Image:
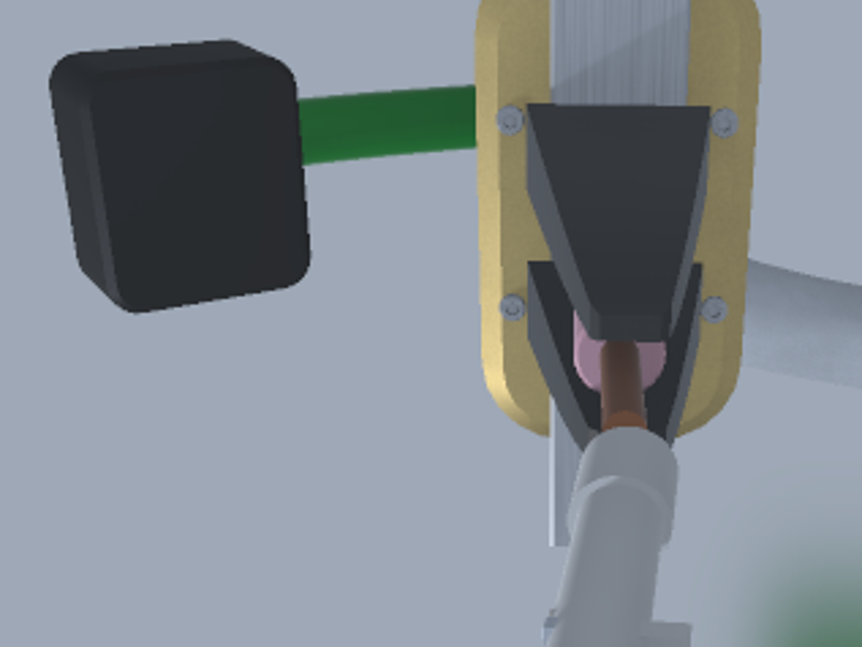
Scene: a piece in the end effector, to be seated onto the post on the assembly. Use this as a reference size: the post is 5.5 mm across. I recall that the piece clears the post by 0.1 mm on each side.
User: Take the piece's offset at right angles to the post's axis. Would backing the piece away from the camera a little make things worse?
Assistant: No
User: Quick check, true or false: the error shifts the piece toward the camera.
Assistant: True
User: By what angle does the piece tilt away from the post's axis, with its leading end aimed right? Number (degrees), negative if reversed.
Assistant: 6
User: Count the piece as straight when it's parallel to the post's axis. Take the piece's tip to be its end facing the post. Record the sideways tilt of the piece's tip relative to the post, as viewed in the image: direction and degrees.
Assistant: Right, 6°
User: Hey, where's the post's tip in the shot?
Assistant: x=625, y=431
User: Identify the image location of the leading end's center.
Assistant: x=629, y=470
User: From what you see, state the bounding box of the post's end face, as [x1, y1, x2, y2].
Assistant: [602, 411, 647, 452]
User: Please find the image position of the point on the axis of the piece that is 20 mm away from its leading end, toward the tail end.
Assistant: x=613, y=558
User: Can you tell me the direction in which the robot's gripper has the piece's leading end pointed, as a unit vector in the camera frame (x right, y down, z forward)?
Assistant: [0.09, -0.48, 0.87]
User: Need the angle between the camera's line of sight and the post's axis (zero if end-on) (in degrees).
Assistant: 24
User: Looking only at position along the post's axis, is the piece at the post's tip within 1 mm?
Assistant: No
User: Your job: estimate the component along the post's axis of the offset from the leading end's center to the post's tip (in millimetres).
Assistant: 19.9
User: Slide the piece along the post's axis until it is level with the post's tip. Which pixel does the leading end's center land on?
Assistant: x=624, y=400
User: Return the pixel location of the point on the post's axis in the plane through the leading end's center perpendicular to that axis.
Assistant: x=629, y=504
